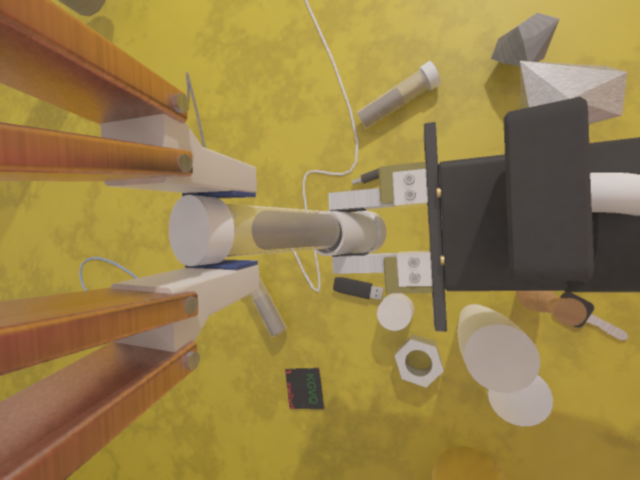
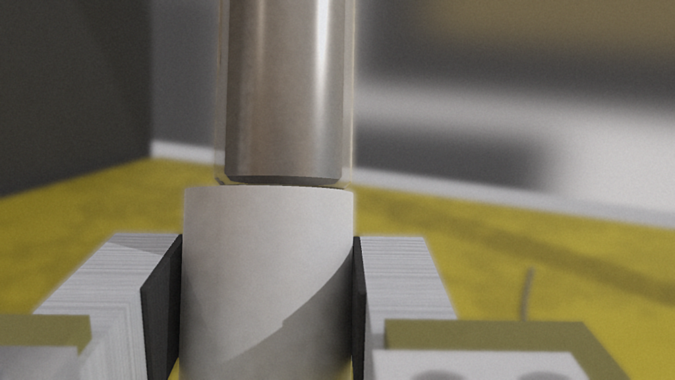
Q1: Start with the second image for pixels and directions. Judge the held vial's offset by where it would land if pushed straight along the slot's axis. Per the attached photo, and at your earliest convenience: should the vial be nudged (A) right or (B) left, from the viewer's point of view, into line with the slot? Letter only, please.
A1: B

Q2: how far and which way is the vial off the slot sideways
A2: 2 mm right

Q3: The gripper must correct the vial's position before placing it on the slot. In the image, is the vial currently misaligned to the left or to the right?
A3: To the right
